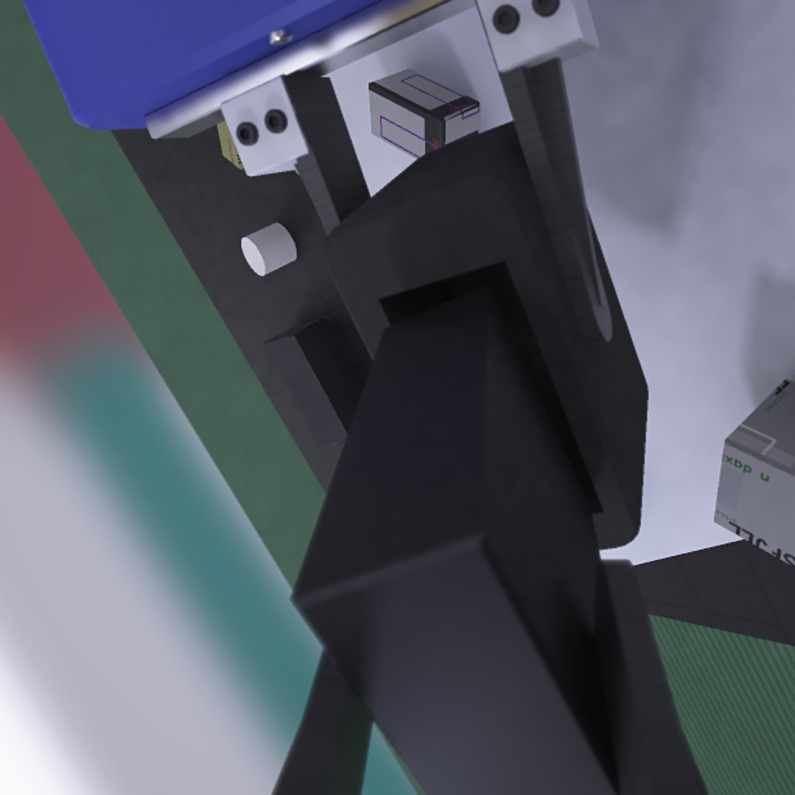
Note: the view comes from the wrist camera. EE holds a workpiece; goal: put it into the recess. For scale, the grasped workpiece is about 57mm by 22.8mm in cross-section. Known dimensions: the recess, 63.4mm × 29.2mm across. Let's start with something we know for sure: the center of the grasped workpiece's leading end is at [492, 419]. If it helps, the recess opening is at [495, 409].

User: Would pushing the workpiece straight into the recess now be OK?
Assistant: Not yet. Swing the workpiece's back end 10.3° left and 8.1° farther from the camera, pivoting on its leading end. Roll it 2.5° clockwise, as seen from its back end. Then push it straight in.

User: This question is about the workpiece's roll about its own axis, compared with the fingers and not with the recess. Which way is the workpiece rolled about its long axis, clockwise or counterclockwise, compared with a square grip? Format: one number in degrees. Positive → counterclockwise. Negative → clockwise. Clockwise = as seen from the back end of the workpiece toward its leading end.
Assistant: 23.8

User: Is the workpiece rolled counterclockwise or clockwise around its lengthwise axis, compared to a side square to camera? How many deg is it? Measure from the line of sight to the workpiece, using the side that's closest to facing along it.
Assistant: 23.5° counterclockwise
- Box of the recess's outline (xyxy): [377, 260, 604, 529]
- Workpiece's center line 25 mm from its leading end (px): [492, 487]
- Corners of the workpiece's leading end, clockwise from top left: [390, 328], [485, 289], [584, 502], [498, 531]
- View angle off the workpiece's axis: 29.5°
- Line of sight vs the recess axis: 35.1°
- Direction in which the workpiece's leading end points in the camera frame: [0.04, -0.41, 0.91]
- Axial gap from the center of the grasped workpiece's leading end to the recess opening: 0.36 cm
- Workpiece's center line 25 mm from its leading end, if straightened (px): [464, 493]
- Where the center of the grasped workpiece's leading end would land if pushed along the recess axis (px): [496, 410]
